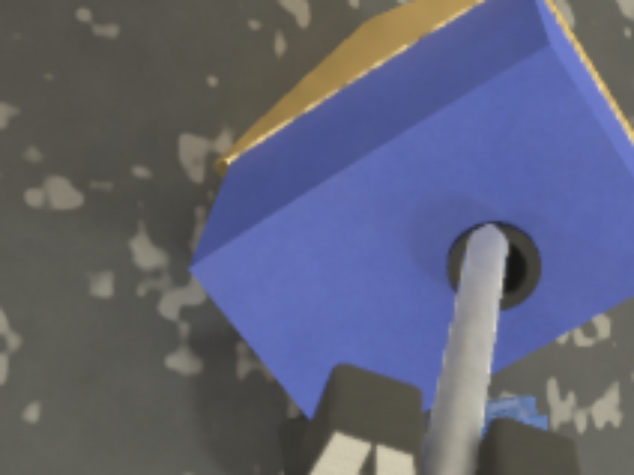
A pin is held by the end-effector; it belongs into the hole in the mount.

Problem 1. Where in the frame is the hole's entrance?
(494, 269)
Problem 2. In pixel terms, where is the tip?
(491, 226)
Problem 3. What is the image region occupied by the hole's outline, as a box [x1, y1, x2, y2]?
[463, 241, 524, 296]
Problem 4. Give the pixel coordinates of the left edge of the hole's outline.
(463, 272)
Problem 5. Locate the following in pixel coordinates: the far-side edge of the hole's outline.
(496, 296)
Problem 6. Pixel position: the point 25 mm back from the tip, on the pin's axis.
(474, 318)
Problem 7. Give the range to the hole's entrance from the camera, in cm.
15.1 cm
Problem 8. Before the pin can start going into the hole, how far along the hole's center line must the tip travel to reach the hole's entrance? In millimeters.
4.0 mm
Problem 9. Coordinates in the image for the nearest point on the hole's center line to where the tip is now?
(495, 284)
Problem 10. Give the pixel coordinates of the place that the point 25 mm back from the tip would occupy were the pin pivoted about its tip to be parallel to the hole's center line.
(501, 330)
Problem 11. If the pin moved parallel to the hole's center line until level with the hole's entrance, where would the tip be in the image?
(489, 212)
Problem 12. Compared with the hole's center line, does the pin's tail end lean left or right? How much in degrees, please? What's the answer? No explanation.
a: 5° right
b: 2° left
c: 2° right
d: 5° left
d
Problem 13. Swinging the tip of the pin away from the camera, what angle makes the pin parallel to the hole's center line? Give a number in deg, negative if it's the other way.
-3
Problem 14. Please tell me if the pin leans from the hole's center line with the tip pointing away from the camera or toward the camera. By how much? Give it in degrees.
3° away
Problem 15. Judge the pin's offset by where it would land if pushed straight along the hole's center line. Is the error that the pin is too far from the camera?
No
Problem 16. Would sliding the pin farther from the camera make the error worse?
No
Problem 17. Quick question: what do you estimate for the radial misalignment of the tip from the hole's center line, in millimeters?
7.1
